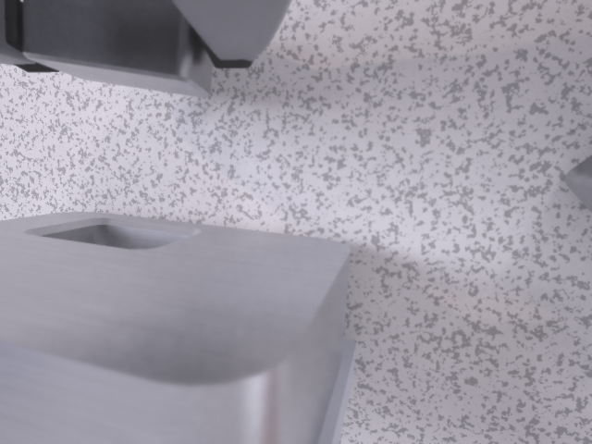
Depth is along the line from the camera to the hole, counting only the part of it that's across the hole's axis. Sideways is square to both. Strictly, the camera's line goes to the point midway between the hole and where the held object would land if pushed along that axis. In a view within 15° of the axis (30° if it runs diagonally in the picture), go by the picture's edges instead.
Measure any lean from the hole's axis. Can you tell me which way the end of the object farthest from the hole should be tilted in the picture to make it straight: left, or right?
Left
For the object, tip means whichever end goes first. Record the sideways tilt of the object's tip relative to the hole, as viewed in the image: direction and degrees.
Left, 5°
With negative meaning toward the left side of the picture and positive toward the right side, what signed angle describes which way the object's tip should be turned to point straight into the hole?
+5°
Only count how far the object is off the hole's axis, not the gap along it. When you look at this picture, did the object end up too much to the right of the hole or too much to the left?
right
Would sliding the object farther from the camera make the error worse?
No
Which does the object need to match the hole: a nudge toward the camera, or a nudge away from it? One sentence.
It needs a nudge away from the camera.
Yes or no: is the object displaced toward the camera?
Yes
